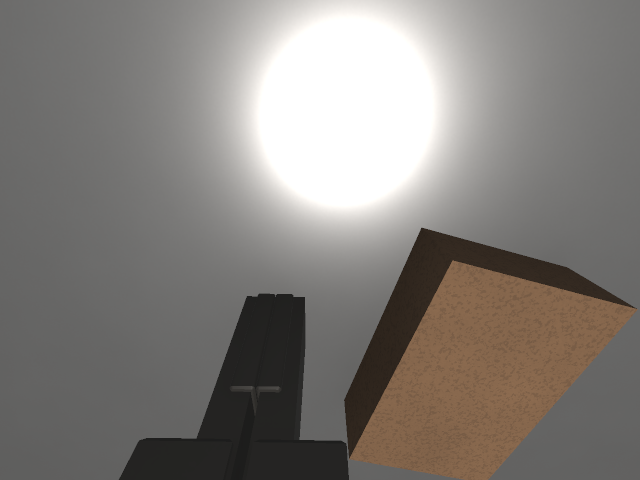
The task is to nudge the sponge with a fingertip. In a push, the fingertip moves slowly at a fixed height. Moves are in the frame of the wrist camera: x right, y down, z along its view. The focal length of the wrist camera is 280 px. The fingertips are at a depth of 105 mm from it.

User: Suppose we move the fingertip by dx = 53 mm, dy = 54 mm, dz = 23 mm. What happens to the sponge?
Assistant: It slides, and turns counterclockwise by about 35° (seen from above).
